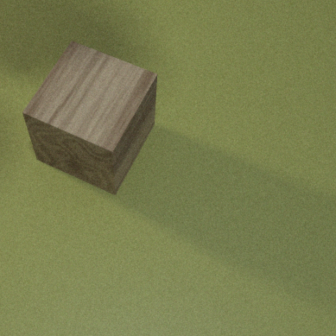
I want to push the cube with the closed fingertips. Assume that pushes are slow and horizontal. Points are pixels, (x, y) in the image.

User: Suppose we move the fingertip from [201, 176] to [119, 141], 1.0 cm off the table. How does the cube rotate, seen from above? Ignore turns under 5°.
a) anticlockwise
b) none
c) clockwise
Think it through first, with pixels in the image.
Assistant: In the image, it goes mostly left.
The center of mass is at [93, 119]. Projected to the push's height, it's at [95, 132].
The push's line passes through the center of mass.
Pushing left, through the center of mass, slides it with almost no turn.
Answer: b
